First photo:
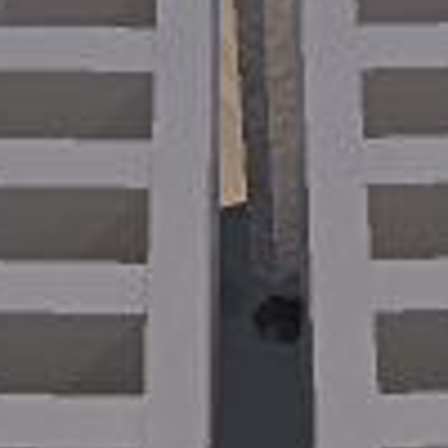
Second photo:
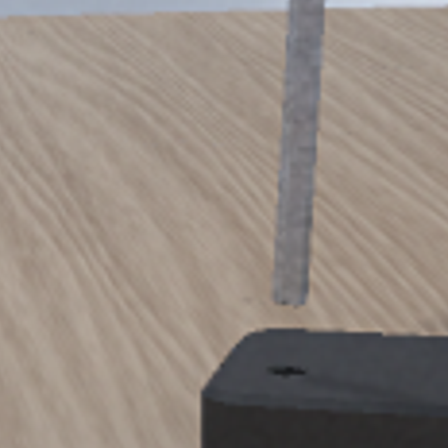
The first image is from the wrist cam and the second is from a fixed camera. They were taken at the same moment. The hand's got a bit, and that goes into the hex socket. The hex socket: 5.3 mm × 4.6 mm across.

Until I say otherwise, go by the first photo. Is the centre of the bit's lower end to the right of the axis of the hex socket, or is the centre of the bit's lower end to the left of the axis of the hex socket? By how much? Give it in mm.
0.5 mm left
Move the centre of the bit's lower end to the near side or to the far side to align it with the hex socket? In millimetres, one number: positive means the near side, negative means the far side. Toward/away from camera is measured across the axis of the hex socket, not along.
0.5
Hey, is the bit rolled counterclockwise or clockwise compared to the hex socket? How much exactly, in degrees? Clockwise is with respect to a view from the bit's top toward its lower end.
17 degrees clockwise
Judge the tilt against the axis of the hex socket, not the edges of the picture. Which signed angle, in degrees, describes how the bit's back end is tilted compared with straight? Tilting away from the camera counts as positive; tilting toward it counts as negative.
-4°
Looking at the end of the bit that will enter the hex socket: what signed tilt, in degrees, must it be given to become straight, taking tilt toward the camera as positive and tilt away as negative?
4°
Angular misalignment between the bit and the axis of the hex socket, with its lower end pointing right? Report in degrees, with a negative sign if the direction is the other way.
1
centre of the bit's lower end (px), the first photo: (275, 261)
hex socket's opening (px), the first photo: (281, 317)
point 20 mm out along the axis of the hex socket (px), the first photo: (281, 199)
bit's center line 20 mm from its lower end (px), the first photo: (270, 147)
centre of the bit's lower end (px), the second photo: (289, 303)
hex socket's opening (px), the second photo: (287, 370)
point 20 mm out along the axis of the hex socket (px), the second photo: (288, 219)
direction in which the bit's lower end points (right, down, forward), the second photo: [-0.04, 0.99, 0.16]
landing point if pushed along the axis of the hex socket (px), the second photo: (288, 371)
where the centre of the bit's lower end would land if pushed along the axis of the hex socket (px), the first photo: (275, 312)
